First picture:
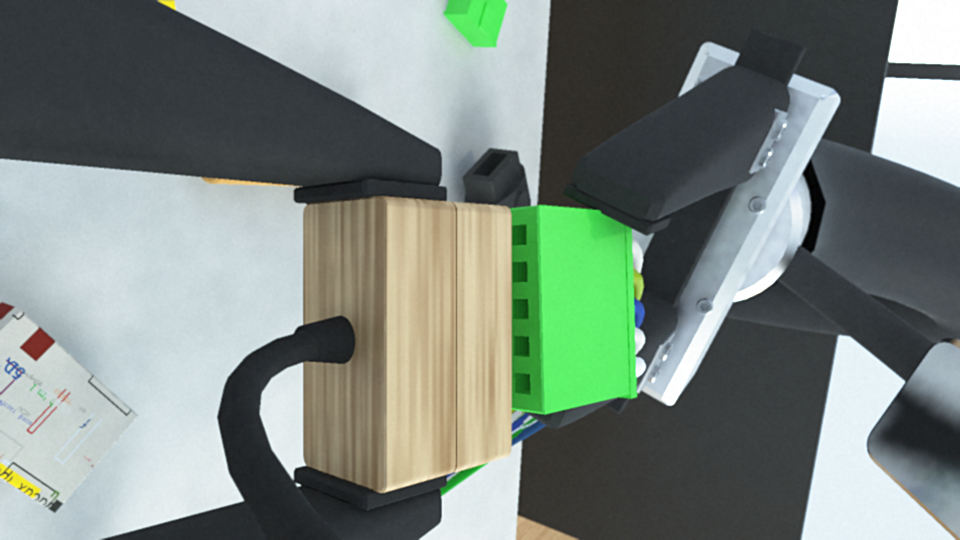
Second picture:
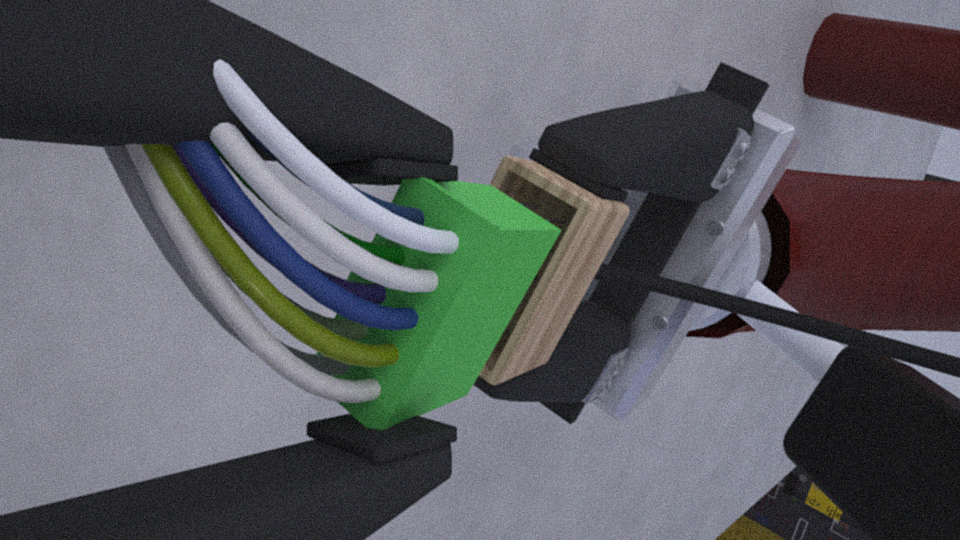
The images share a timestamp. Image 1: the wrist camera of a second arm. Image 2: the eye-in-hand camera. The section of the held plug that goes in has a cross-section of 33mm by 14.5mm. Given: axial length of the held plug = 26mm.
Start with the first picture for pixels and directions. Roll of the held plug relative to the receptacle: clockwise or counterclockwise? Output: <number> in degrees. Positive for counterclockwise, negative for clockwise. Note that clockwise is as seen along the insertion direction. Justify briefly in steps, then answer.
Across its leading end, its midline runs from (504, 208) to (509, 409)
Matched to the receptacle, that would run from (506, 208) to (506, 409)
So it's rolled about 2° clockwise
So: -2

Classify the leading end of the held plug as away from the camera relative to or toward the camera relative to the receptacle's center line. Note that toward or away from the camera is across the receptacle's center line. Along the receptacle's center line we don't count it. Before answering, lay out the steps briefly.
The first picture: leading end at (506, 308), receptacle at (468, 328)
The second picture: leading end at (479, 291), receptacle at (499, 271)
Let g be the gap along the axis, d the offset away from the first picture's camera, and s the offset downward in the first picture
s ≈ -2.6 mm
In the first picture it looks 6.7 mm out along the axis: 0.71 g - 0.7 d - 0.01 s = 6.7
In the second picture it looks 3.7 mm out along the axis: 0.43 g + 0.66 d - 0.61 s = 3.7
Solving: g = 7.6 mm, d = -1.8 mm
So: Toward

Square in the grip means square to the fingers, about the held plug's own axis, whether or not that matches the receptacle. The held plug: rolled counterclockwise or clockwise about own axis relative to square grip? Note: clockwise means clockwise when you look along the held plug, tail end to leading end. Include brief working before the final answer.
Across its leading end, its midline runs from (504, 208) to (509, 409)
Square in the fingers, that would run from (544, 219) to (472, 390)
So it's rolled about 31° clockwise
So: Clockwise
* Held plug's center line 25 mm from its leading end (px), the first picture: (595, 302)
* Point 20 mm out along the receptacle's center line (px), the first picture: (548, 320)
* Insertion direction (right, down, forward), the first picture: [-0.69, 0.00, -0.72]
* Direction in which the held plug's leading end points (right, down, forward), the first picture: [-0.69, 0.00, -0.72]
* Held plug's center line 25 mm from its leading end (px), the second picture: (399, 304)
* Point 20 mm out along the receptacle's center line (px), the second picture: (444, 277)
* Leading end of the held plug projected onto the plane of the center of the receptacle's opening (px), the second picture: (499, 288)
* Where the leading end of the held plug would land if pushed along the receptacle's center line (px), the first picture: (474, 311)
